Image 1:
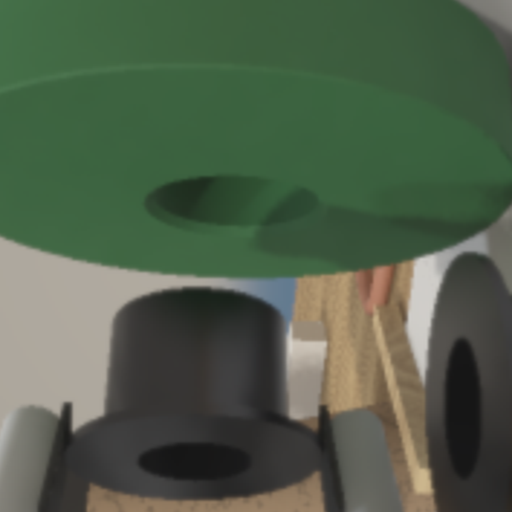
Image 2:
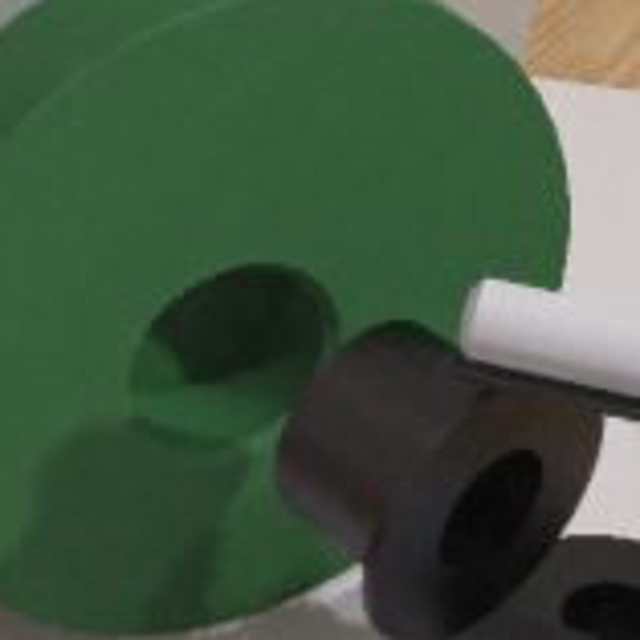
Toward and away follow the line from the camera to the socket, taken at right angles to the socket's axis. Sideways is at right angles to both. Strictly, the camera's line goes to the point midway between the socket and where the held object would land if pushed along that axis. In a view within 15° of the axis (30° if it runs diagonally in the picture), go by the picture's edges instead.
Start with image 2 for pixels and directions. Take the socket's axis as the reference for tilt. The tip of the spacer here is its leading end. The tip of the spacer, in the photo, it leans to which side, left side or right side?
left
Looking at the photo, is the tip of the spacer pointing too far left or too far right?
It's pointing too far left.
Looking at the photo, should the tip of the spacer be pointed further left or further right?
It should be pointed further right.
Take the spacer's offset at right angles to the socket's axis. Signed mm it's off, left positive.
-9.7 mm
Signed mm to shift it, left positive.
9.7 mm
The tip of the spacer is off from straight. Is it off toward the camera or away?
toward
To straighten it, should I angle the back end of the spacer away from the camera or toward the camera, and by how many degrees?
Toward the camera, 9.6 degrees
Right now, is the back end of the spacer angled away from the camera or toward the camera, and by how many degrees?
Away from the camera, 9.6 degrees
